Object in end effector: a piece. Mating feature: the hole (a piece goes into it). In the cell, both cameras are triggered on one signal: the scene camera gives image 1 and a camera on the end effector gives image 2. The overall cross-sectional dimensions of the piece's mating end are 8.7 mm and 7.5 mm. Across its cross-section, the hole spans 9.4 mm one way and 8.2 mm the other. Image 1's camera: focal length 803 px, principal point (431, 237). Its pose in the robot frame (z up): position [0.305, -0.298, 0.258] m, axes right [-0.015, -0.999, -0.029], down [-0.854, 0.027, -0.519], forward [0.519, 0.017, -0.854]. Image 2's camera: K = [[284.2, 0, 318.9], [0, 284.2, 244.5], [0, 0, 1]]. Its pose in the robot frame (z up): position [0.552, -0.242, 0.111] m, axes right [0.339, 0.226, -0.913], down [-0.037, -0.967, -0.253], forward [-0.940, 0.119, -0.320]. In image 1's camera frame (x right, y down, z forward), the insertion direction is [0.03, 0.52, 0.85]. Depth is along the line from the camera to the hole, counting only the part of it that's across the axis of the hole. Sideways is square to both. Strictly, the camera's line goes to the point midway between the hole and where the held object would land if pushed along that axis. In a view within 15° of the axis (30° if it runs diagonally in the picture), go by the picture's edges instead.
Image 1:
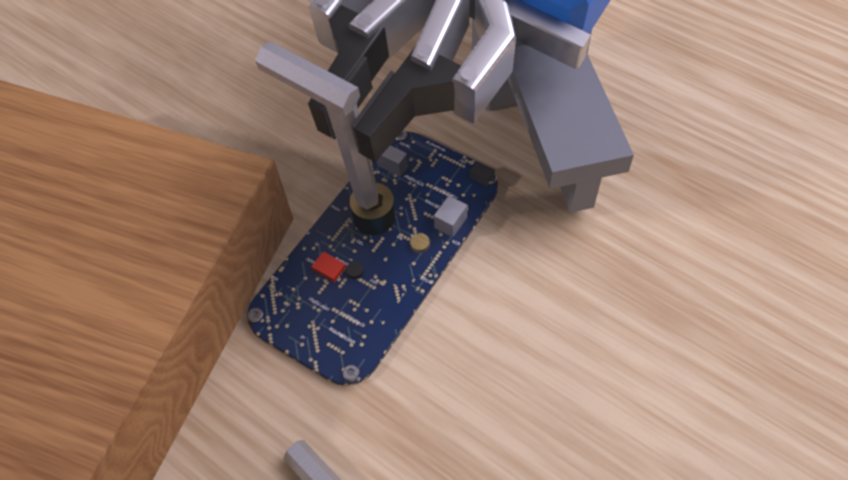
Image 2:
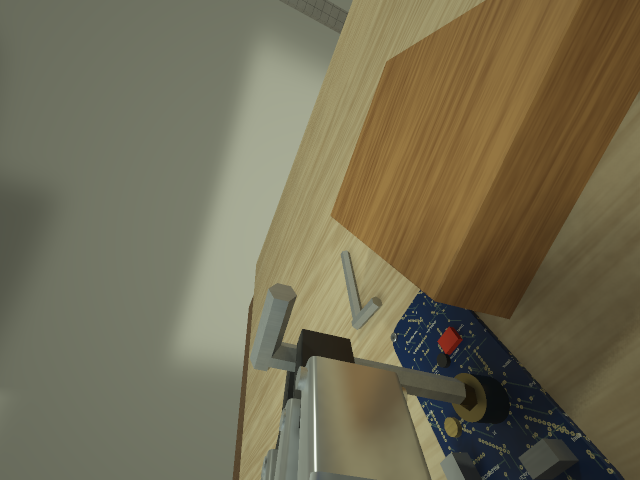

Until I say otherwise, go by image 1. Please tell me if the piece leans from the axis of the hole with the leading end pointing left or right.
right
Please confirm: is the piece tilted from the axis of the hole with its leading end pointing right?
yes
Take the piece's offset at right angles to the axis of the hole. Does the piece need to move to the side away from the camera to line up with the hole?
Yes
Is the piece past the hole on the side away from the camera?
No
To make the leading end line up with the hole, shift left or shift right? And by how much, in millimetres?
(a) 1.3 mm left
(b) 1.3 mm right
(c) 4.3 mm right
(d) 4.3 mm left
b
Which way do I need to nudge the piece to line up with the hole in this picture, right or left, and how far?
Right, 1.3 mm
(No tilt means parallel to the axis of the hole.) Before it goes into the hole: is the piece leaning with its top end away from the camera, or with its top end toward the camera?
toward
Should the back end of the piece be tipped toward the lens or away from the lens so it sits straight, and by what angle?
Away from the lens, 10°
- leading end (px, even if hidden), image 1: (367, 199)
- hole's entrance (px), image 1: (371, 200)
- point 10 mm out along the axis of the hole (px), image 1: (369, 184)
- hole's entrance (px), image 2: (466, 396)
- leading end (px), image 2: (459, 391)
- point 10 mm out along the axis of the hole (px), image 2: (445, 394)
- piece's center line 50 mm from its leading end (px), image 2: (330, 365)
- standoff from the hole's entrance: 2.6 mm
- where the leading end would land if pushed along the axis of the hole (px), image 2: (464, 392)
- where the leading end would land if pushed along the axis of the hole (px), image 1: (368, 203)
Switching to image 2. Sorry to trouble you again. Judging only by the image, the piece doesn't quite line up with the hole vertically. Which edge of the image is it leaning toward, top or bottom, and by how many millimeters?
Top, 1.4 mm
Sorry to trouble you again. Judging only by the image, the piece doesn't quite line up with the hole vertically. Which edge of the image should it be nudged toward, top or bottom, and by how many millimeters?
Bottom, 1.4 mm
